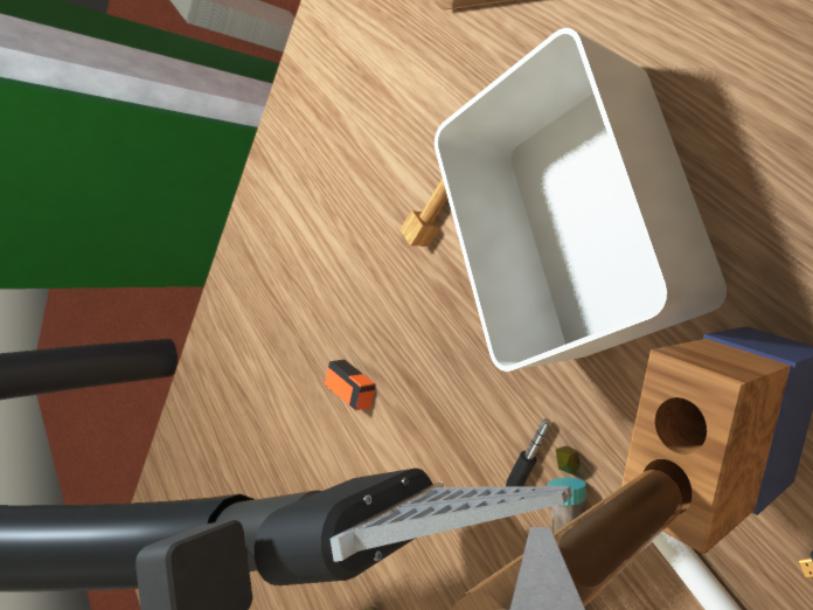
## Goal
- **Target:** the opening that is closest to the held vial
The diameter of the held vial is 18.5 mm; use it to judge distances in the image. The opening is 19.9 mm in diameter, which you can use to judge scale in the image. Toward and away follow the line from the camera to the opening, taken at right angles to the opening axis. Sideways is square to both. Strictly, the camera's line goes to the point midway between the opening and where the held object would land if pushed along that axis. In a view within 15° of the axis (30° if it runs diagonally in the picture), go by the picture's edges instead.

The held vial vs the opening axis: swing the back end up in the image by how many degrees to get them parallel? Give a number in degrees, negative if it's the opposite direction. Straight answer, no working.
3

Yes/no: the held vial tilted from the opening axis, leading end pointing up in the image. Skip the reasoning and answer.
Yes

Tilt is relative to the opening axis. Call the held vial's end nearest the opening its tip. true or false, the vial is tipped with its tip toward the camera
false

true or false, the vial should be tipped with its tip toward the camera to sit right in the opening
true

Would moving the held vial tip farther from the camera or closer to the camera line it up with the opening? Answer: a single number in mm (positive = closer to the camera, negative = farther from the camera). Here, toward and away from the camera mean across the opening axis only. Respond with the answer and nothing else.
2

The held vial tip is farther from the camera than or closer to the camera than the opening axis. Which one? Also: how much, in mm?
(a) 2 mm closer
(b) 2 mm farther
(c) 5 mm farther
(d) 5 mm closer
b
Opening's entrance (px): (666, 487)
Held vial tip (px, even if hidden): (657, 495)
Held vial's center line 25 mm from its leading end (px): (629, 519)
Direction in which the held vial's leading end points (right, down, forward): [0.54, 0.02, 0.84]
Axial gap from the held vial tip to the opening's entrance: 5 mm
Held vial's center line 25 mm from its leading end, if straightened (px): (621, 518)
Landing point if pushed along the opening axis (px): (664, 491)
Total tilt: 7°
